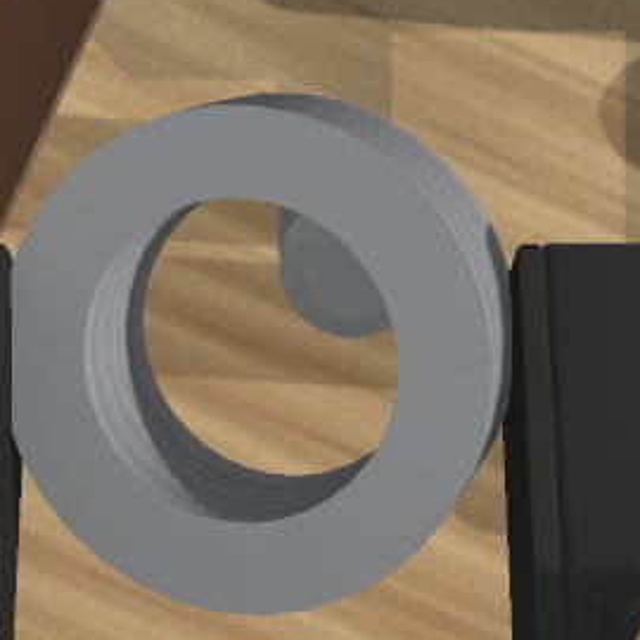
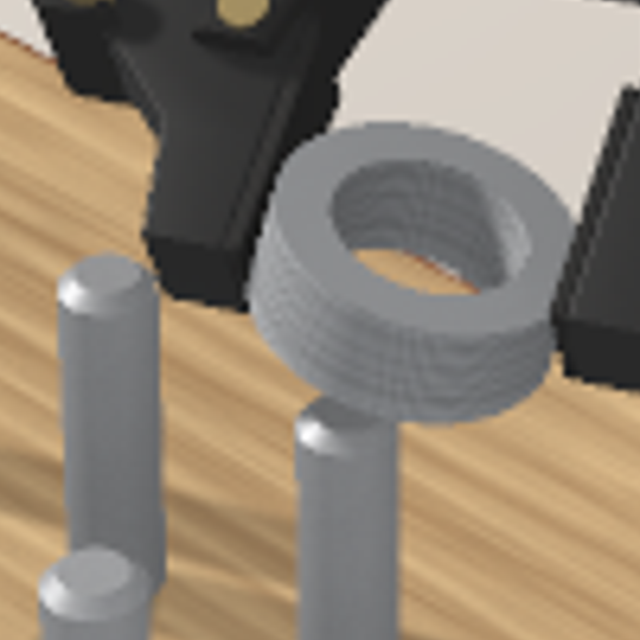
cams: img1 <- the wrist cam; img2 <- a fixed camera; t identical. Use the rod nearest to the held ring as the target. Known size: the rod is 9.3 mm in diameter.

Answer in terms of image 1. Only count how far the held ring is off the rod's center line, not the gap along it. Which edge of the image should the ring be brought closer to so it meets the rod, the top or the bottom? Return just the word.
top
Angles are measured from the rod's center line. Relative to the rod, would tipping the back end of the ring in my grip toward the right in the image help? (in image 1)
Yes
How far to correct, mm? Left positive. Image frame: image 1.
-4.3 mm
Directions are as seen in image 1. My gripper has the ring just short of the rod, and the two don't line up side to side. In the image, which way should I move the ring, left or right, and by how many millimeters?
Right, 4.3 mm
